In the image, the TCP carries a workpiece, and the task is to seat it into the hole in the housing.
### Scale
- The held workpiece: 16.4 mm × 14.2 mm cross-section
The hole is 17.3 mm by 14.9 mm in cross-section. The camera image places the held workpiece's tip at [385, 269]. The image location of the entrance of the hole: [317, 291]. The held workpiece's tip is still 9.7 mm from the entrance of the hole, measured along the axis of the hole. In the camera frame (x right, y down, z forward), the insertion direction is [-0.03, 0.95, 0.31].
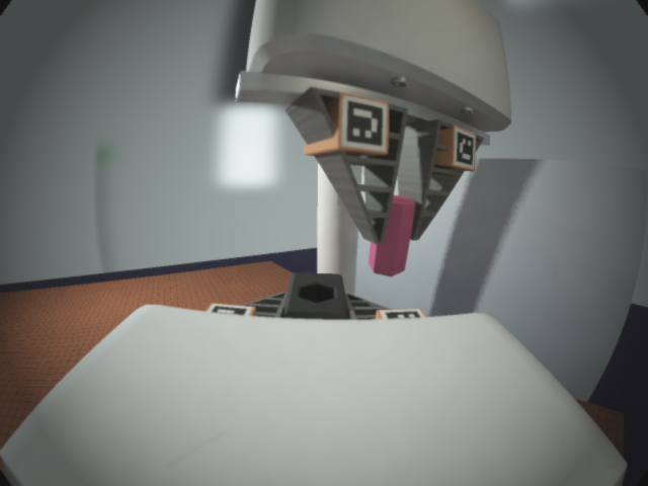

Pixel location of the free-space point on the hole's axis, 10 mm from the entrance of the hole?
[317, 269]
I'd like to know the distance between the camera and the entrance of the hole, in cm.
10.5 cm
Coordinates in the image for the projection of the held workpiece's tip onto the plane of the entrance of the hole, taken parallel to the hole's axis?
[382, 288]
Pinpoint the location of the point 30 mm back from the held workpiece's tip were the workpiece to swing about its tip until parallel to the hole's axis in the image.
[393, 199]
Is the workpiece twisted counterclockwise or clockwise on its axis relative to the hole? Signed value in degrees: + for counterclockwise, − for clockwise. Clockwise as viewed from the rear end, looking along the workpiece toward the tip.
5
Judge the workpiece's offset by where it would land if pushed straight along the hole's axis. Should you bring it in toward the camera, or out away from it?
In toward the camera
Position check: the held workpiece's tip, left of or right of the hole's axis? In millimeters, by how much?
Right, 29 mm
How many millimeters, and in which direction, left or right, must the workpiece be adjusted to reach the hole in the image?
29 mm, left
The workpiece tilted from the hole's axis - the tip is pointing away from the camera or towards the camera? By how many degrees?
Away, 3°
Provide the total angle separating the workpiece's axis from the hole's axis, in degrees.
3°
